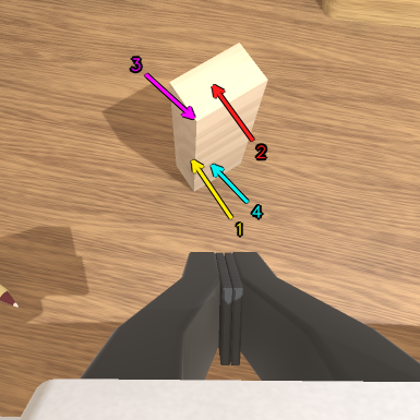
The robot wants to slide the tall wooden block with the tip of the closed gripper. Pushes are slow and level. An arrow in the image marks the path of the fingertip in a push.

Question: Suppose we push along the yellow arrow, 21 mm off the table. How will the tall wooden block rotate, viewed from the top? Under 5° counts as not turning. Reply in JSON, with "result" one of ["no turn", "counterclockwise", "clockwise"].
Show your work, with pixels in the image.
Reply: The push goes from (230, 217) to (193, 161).
In the image, it goes mostly up.
The center of mass is at (212, 131). Projected to the push's height, it's at (209, 154).
The push's line passes left of the center of mass.
Pushing up, left of the center of mass, turns it clockwise.
Answer: {"result": "clockwise"}
